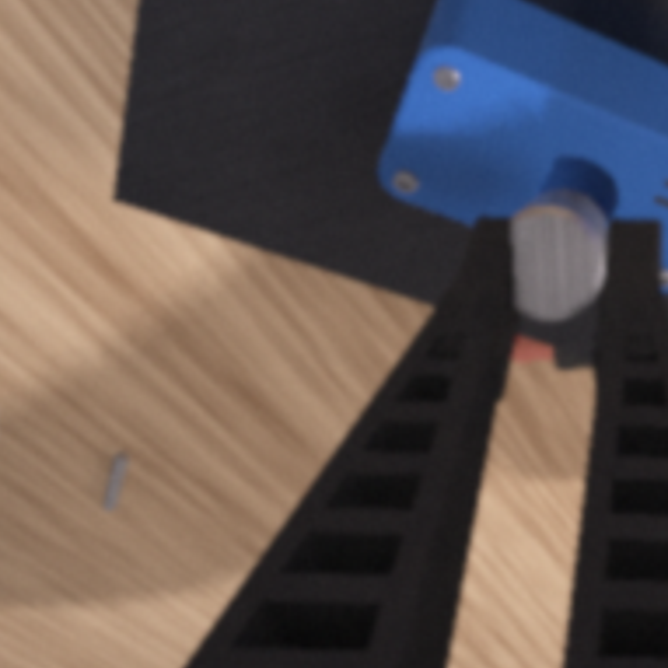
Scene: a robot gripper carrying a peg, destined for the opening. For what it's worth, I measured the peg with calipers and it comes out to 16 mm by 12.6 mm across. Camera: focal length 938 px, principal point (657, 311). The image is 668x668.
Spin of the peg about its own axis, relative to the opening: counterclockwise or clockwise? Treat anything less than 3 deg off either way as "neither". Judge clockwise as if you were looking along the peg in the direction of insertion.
counterclockwise
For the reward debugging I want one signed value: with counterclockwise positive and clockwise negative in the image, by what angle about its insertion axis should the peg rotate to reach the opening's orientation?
-28°
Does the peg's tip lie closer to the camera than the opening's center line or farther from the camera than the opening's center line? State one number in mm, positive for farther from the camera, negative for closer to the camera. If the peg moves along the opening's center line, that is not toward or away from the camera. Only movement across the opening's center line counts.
-0.5
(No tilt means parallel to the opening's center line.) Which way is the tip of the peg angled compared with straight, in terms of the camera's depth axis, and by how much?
Away from the camera, 33°
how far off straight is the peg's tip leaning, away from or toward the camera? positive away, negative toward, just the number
+33°
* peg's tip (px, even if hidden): (563, 233)
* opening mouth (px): (569, 196)
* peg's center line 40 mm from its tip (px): (547, 263)
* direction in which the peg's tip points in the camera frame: [-0.04, -0.19, 0.98]
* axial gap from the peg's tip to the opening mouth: 11.7 mm
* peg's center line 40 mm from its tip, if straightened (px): (545, 403)
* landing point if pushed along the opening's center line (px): (567, 194)
